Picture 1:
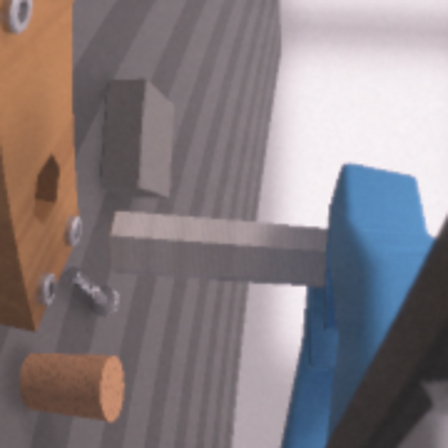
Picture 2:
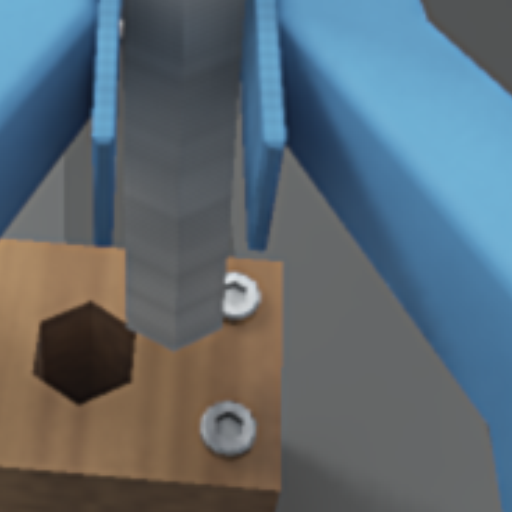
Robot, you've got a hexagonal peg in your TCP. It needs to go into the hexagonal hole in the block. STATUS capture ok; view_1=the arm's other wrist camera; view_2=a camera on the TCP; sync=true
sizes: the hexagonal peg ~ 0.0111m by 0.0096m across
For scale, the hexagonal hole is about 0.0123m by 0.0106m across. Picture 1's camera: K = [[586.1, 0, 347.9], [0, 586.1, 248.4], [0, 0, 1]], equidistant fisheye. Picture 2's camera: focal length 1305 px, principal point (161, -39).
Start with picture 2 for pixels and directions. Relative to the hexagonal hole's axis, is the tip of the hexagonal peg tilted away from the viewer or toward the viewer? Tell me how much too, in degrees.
toward, 6.4 deg
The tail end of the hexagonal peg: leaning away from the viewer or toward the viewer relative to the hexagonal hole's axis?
away
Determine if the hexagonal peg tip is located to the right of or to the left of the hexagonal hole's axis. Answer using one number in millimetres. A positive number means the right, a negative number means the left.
9.2
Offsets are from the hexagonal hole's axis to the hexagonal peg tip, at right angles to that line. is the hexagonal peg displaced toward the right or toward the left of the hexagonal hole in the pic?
toward the right
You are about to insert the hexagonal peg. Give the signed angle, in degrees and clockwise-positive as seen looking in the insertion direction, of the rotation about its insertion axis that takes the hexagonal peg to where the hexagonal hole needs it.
+3.8°
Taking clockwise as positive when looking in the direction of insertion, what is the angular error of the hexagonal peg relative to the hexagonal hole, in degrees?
-3.8°
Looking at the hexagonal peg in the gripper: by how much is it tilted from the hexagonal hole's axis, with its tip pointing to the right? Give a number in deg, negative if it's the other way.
1.5
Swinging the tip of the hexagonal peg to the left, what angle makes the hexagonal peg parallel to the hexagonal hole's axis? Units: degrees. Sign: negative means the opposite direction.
1.5
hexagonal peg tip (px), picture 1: (113, 242)
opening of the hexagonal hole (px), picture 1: (47, 189)
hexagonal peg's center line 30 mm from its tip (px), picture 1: (285, 255)
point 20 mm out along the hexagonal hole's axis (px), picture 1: (162, 210)
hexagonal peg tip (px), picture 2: (174, 306)
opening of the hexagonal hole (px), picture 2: (84, 351)
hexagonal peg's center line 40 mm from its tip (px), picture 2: (182, 14)
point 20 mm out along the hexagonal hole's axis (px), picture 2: (83, 254)
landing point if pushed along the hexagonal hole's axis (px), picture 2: (169, 359)
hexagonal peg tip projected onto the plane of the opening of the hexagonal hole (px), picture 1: (52, 231)
